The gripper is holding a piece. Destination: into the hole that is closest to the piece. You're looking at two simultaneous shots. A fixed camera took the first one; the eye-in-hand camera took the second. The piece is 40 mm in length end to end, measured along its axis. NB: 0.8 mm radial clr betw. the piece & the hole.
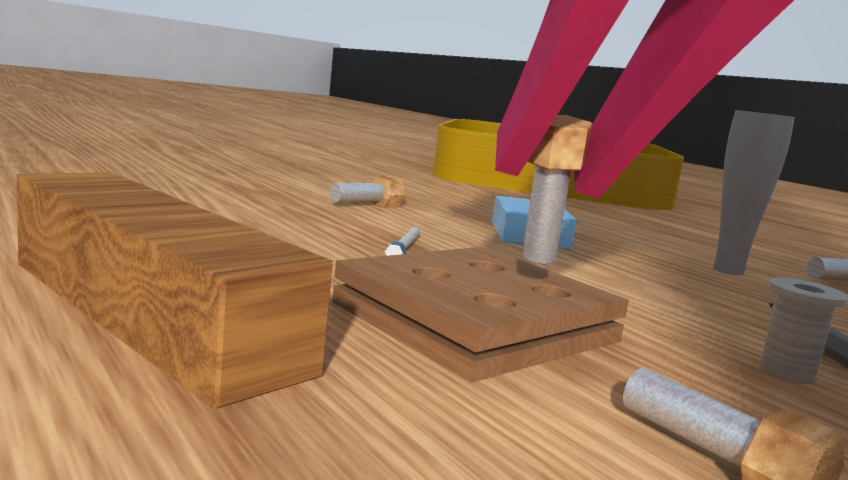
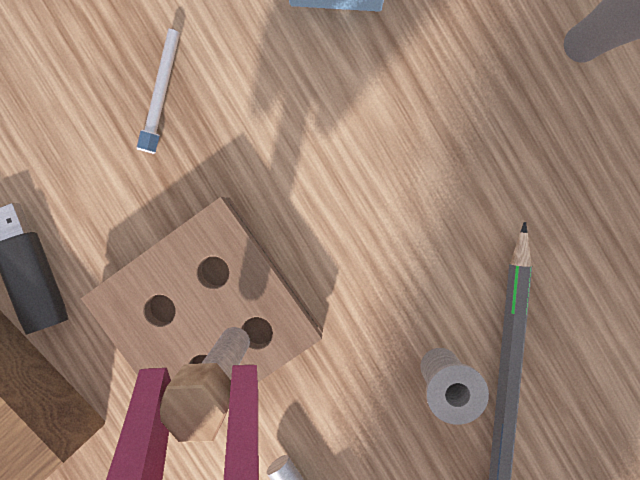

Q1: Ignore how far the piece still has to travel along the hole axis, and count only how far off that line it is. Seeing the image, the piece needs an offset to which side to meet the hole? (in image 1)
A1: The right

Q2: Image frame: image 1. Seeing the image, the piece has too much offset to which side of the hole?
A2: The left

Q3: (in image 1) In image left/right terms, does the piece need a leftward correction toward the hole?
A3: No

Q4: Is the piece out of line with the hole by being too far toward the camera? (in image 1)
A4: Yes

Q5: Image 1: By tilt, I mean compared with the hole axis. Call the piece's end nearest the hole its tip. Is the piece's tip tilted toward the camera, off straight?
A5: No.

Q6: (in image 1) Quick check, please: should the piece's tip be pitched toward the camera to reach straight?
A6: Yes

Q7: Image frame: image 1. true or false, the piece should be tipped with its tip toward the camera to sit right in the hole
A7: true
